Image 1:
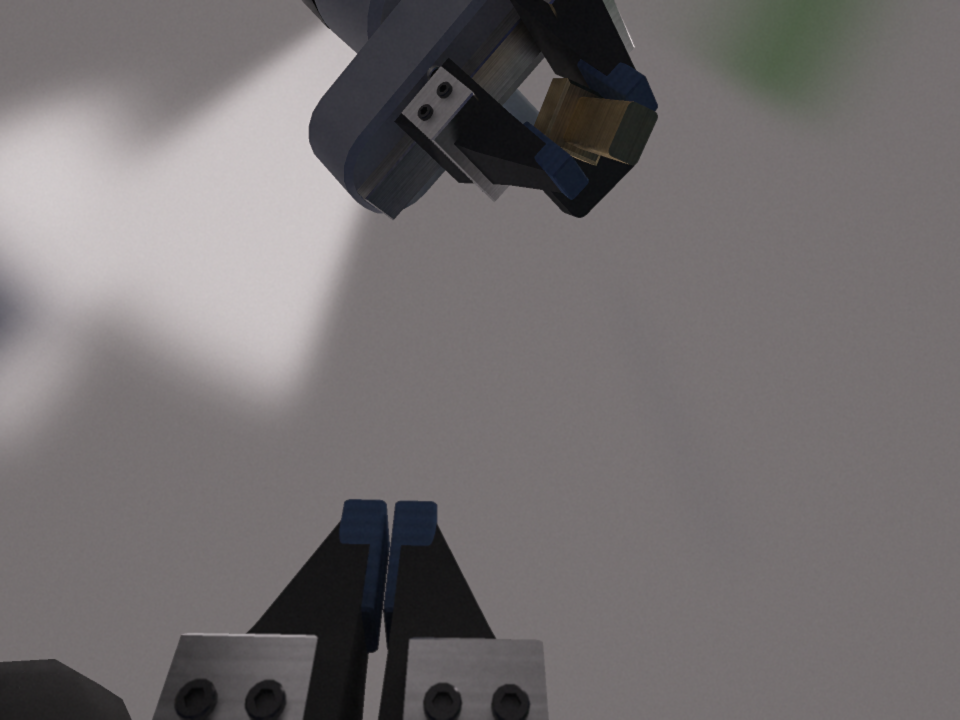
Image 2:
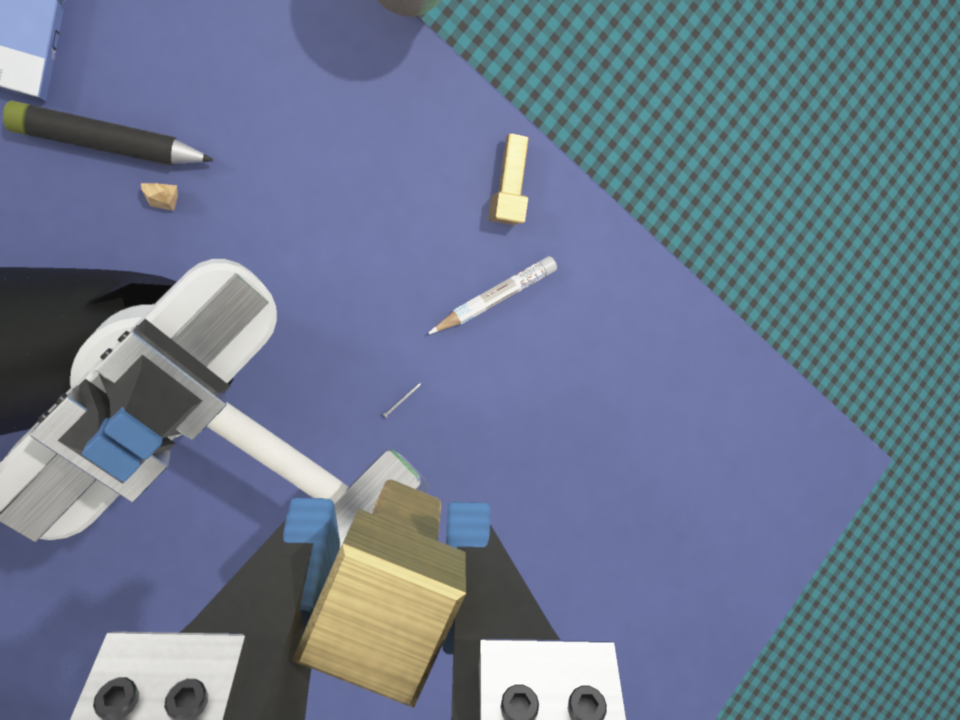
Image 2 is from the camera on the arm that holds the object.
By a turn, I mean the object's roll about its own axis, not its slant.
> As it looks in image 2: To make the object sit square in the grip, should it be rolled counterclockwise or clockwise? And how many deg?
22° counterclockwise
